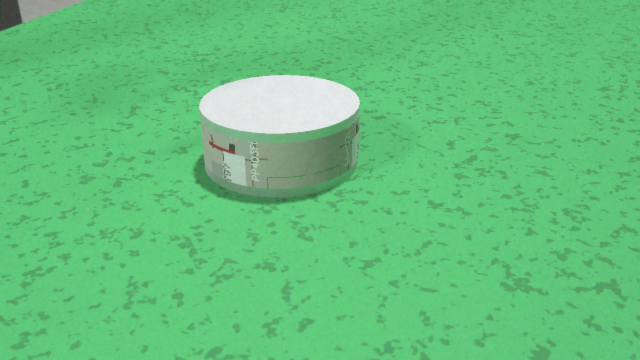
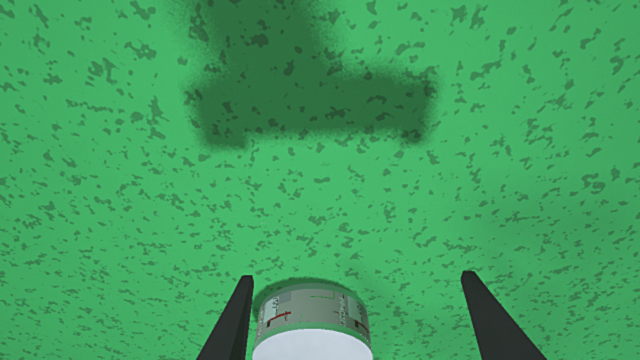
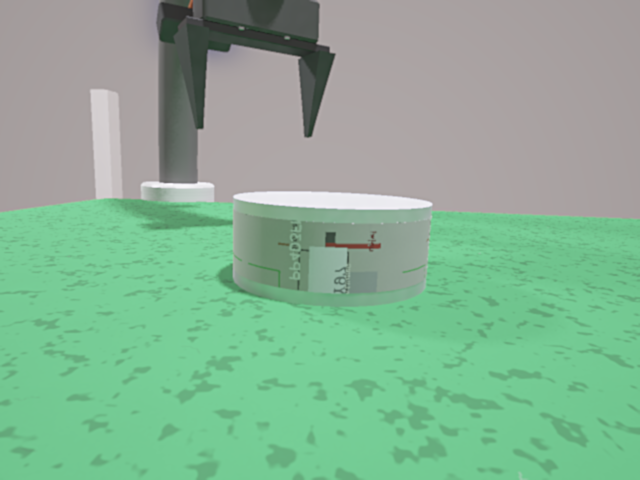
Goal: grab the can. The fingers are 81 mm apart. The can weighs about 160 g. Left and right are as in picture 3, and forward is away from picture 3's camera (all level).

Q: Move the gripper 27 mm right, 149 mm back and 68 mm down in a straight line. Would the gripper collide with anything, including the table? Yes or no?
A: Yes
